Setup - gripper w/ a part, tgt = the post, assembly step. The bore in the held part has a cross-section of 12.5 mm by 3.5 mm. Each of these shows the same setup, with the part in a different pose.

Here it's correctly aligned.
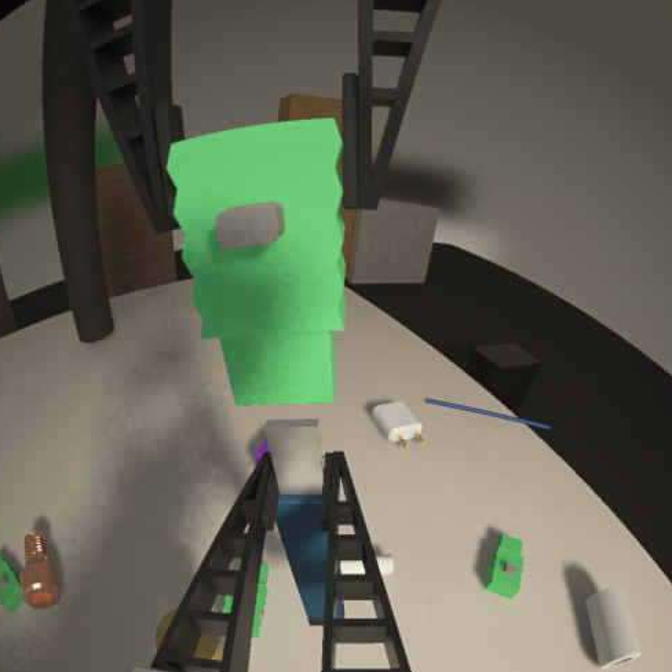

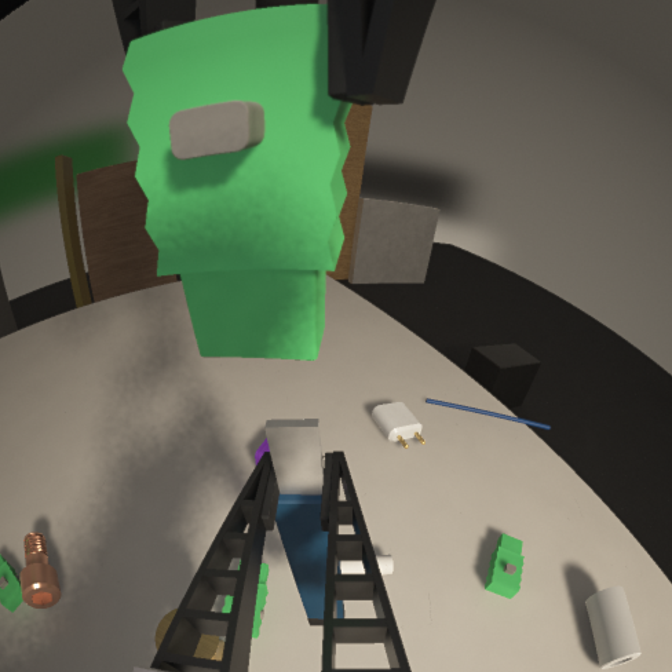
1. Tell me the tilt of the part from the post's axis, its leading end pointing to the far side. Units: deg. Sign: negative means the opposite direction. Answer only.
8.1
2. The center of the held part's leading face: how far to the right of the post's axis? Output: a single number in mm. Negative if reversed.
-2.8
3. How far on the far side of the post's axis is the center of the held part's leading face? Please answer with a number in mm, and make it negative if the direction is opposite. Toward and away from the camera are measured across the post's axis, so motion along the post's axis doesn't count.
-5.5
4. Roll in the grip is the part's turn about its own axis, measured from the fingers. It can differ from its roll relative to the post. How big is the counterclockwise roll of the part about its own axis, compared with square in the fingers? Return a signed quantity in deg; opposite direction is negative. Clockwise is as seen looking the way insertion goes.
29.1
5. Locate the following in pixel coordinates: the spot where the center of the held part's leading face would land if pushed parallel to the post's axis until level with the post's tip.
(281,442)

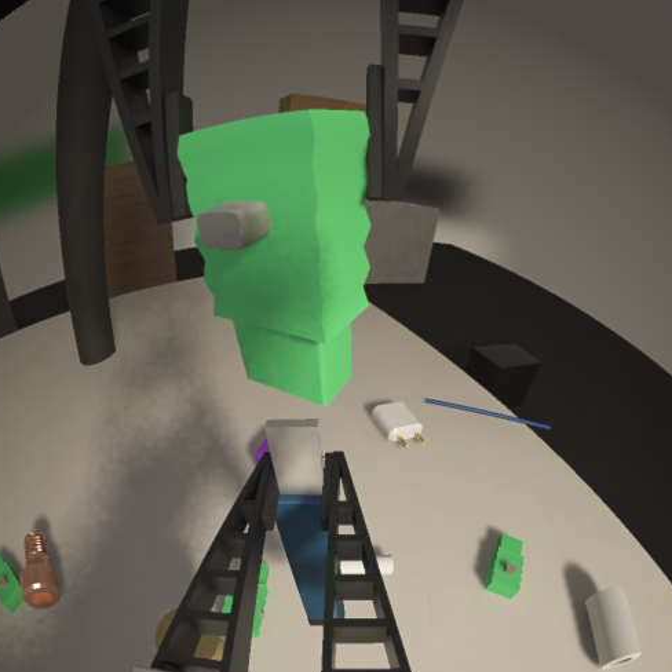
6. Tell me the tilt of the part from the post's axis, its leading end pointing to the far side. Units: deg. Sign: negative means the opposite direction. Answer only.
6.9
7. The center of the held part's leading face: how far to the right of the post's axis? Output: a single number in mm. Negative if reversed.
2.6
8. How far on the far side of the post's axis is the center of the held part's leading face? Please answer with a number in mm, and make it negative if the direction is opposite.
1.3
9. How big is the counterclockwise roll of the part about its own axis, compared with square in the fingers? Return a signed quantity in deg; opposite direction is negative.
-28.6
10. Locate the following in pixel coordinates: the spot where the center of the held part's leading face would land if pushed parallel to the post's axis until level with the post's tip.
(303,417)

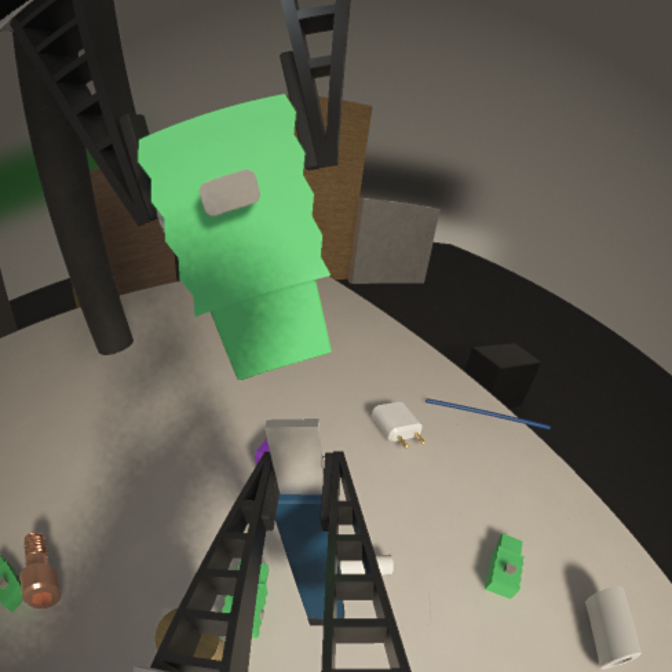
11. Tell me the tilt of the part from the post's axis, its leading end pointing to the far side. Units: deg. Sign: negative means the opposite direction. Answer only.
-2.0
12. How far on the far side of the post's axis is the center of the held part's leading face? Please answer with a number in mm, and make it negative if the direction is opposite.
5.5
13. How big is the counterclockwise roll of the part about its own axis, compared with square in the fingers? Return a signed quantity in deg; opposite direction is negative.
14.7
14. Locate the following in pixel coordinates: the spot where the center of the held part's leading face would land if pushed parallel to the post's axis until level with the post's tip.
(289,407)

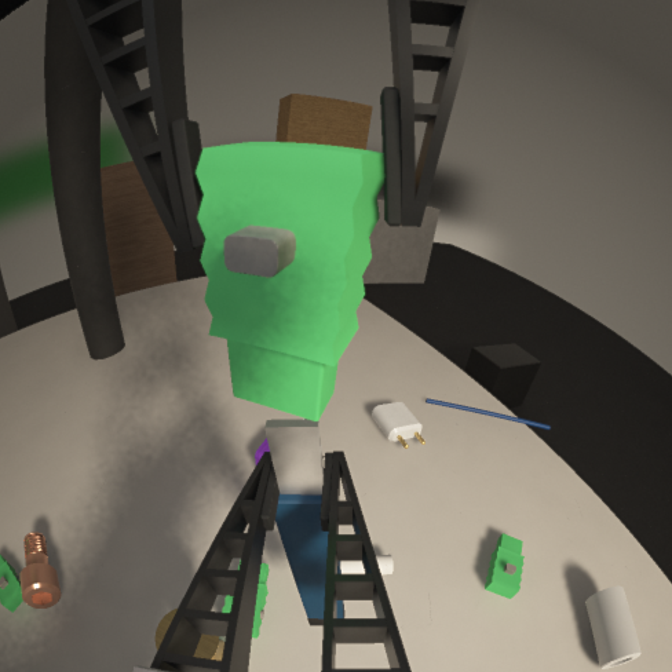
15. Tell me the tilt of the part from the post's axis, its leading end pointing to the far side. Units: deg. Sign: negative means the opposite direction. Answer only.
8.0
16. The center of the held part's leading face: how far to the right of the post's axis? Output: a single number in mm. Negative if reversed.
-0.7
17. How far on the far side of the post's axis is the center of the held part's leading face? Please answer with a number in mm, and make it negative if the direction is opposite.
2.4
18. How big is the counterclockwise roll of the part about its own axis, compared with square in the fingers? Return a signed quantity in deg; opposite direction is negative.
-17.3
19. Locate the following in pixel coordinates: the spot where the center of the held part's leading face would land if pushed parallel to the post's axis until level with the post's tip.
(287,416)

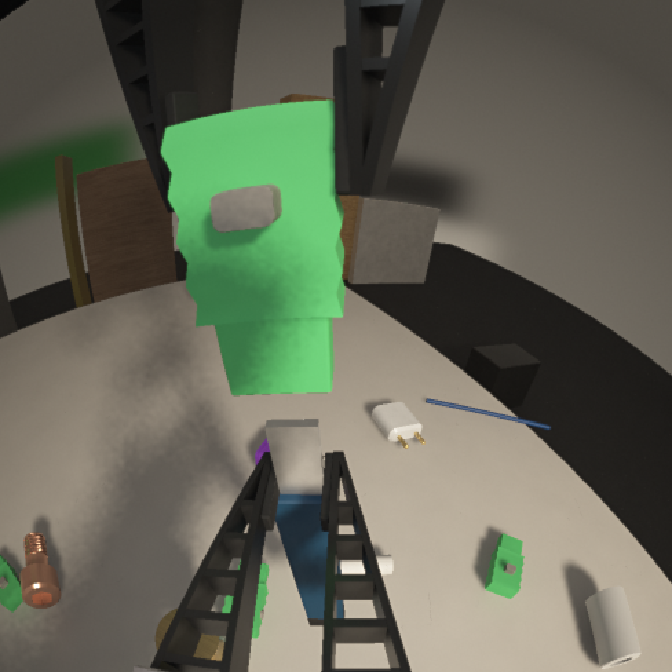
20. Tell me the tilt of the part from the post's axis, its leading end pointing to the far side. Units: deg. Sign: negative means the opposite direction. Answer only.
0.7
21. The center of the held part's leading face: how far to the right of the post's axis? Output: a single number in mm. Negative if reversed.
-0.2
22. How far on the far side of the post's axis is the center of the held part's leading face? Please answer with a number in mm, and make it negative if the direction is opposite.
-0.3
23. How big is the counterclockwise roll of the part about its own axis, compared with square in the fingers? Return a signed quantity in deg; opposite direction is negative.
21.2
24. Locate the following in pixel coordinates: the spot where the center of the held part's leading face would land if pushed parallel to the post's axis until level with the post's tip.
(290,424)

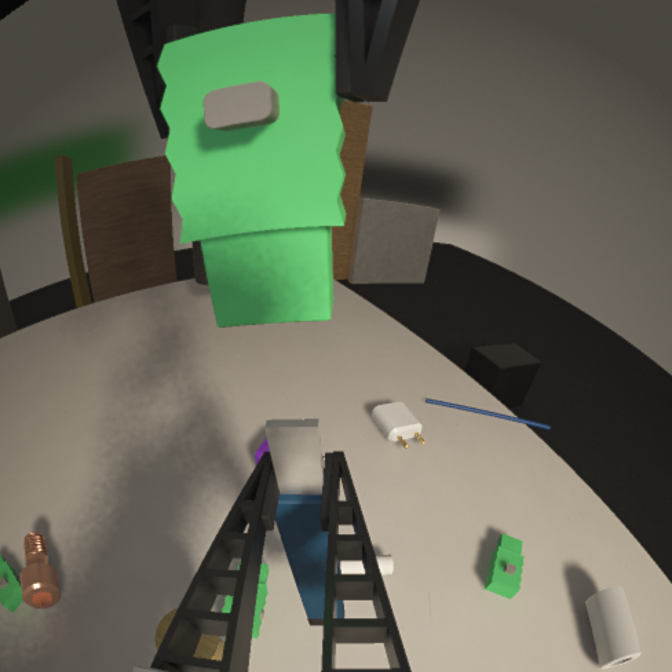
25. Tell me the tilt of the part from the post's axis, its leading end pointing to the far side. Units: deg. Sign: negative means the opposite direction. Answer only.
0.0
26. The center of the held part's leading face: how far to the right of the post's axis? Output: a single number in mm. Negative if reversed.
0.1
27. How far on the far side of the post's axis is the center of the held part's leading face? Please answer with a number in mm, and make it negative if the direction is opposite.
-0.2
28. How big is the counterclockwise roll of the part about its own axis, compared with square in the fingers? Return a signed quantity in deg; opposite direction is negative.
21.7
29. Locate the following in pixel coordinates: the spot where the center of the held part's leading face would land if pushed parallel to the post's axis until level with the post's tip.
(292,423)
